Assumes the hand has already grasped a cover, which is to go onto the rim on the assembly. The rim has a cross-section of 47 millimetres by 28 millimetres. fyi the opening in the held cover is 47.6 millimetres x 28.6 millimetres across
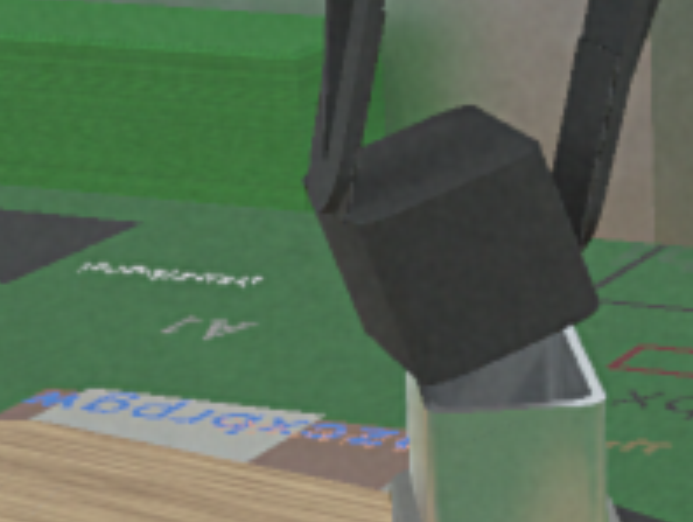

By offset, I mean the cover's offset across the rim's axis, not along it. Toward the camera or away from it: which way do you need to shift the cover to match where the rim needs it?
Toward

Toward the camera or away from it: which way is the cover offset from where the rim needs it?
Away

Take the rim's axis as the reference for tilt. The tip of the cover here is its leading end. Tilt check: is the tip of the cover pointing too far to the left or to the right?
right

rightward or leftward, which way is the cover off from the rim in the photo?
leftward
